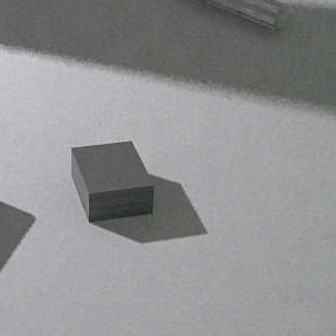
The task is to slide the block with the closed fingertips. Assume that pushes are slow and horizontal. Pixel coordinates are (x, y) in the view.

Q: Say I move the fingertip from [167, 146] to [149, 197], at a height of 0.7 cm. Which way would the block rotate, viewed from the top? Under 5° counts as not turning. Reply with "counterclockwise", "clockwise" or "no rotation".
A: clockwise
